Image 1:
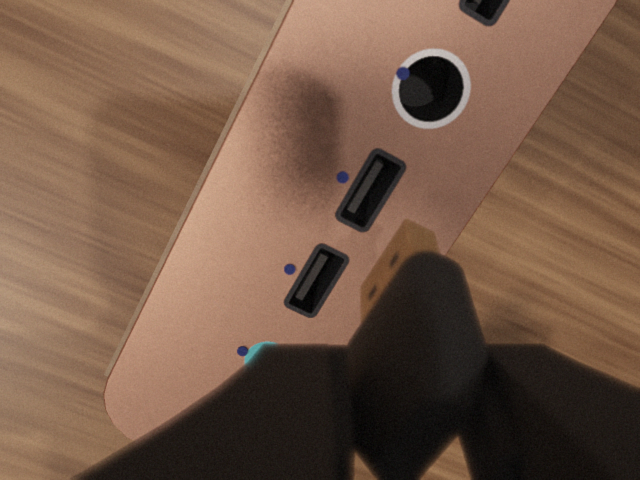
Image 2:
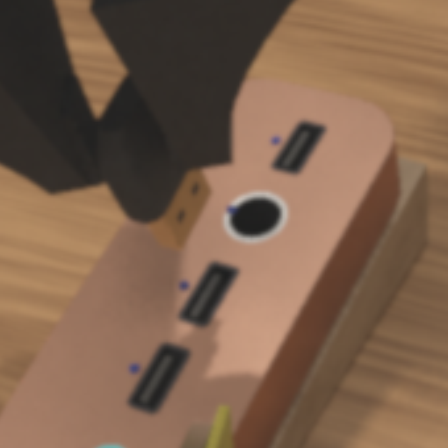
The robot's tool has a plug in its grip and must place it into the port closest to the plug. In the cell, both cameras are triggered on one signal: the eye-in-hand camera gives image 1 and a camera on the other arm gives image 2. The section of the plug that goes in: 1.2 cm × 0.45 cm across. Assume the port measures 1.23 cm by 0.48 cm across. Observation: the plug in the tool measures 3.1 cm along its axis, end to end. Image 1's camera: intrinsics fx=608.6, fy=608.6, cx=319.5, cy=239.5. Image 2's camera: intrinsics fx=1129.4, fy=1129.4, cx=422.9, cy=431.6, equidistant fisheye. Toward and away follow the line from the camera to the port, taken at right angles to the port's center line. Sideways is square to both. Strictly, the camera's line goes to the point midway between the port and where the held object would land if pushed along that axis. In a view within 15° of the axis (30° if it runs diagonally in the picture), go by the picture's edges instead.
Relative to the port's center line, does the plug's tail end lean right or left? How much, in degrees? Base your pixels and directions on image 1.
5° left

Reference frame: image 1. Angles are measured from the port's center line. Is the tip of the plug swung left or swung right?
It's swung right.

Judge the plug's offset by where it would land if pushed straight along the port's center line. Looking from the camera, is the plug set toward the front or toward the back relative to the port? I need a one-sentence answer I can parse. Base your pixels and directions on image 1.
It is set toward the back.

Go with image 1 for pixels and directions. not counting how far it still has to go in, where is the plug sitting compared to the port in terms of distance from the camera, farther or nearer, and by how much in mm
farther, 2.2 mm

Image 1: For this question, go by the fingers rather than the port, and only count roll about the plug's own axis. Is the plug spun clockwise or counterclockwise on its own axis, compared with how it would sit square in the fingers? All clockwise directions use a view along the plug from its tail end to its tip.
clockwise

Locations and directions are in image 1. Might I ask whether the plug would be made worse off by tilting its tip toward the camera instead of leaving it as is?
Yes

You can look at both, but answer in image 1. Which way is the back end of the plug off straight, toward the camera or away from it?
Away from the camera, by 5°.

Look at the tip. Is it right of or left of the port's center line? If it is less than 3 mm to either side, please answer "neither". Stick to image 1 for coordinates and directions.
neither
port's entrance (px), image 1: x=370, y=191
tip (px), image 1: x=396, y=260
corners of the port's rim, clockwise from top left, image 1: x=376, y=152, x=401, y=166, x=364, y=228, x=339, y=215
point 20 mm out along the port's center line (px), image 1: x=383, y=236
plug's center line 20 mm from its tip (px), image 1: x=408, y=359
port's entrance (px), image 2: x=208, y=293
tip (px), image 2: x=186, y=218
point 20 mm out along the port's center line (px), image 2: x=183, y=224
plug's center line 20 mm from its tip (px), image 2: x=148, y=147
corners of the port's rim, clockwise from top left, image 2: x=213, y=264, x=235, y=271, x=204, y=324, x=181, y=316
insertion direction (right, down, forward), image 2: [0.06, 0.47, 0.88]
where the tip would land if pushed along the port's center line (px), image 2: x=216, y=301
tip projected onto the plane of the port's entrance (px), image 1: x=378, y=202
